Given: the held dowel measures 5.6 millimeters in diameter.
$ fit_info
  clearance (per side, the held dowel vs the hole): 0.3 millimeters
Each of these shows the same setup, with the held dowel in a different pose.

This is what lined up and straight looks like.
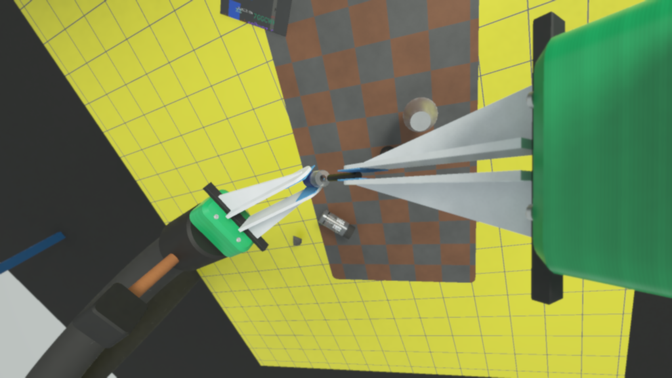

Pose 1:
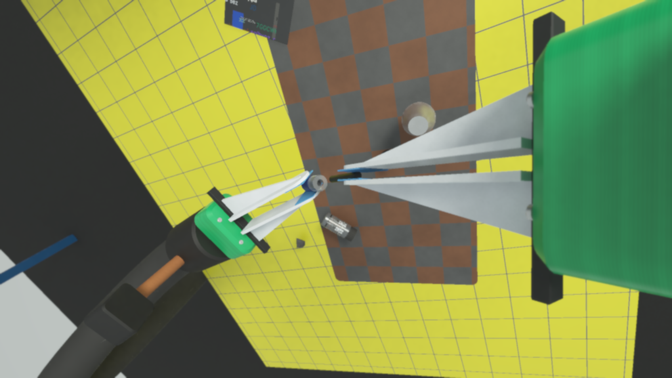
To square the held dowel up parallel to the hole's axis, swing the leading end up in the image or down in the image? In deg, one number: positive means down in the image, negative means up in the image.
-1
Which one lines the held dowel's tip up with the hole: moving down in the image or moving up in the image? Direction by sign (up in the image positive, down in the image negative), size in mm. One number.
-2.3

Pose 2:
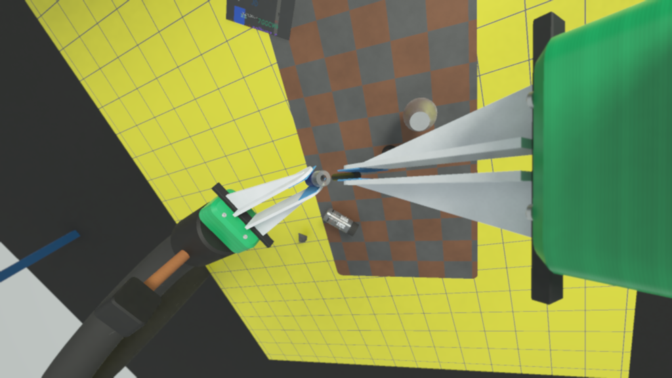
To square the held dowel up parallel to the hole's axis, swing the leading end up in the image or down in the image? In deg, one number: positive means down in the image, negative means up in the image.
0
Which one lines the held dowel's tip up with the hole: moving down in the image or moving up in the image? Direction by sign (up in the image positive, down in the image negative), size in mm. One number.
-0.3

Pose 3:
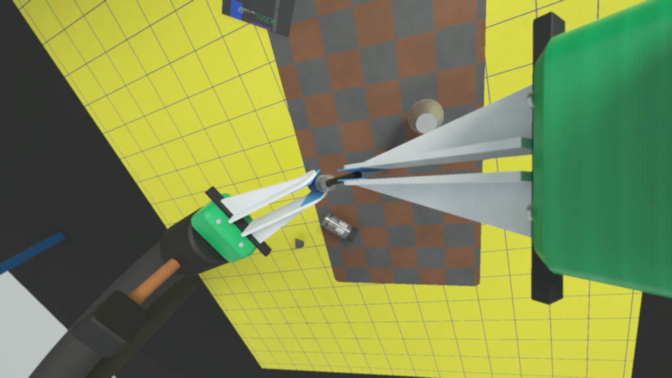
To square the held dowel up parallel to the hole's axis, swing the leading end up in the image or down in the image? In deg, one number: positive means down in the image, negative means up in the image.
-6
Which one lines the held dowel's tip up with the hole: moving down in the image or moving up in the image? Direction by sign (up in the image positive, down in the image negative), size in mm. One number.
-0.8

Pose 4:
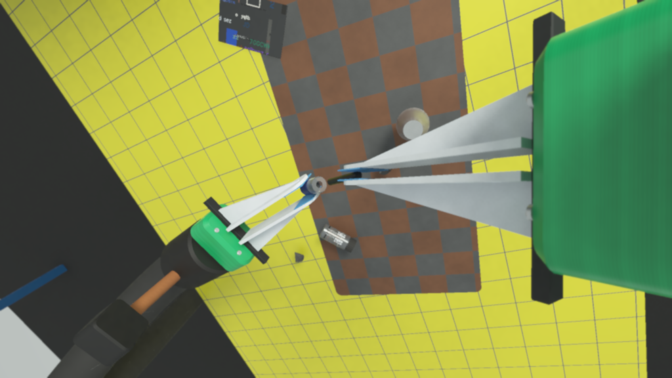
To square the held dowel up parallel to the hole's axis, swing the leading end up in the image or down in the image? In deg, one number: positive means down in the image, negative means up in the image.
0
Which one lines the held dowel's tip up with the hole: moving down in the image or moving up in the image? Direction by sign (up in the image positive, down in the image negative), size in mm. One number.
-0.1

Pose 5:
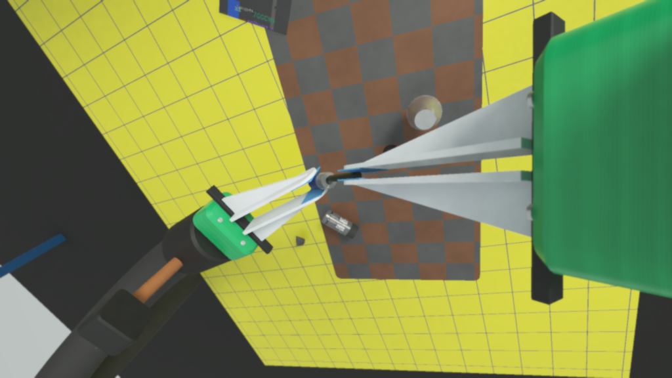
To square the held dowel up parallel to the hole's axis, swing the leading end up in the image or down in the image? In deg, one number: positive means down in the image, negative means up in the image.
-1
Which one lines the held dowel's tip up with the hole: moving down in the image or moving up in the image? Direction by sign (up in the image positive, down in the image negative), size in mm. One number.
-1.4
